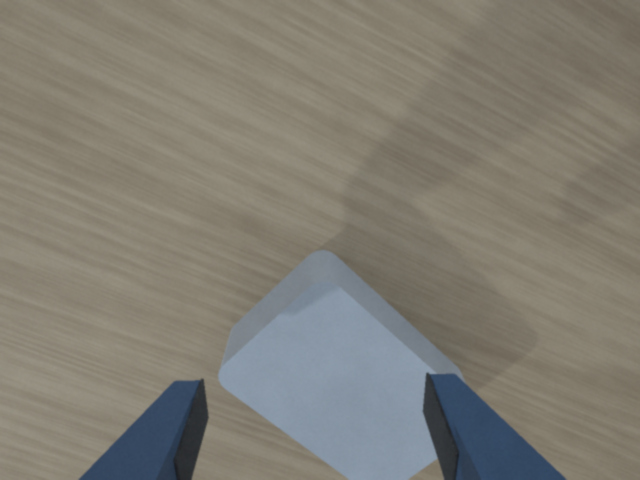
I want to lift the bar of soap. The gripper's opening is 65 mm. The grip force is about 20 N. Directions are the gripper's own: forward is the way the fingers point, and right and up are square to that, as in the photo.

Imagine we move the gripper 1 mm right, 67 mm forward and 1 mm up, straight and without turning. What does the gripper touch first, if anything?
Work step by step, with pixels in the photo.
Path of the gripper's tip: (315, 395) to (315, 287)
Height above the table: 52 mm to -15 mm
After 27 mm, a finger hits the bar of soap at (406, 357).
Answer: The bar of soap
